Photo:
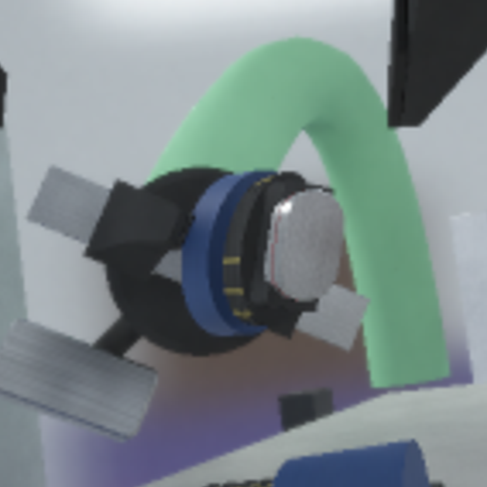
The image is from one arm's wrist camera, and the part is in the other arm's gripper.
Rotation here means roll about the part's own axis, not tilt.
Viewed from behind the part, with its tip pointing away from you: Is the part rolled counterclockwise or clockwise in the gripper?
clockwise

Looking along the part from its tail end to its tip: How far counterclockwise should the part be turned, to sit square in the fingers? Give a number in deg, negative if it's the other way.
14

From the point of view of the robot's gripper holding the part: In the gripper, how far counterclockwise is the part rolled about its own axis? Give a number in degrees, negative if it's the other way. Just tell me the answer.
-14

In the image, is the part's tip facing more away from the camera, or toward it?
toward
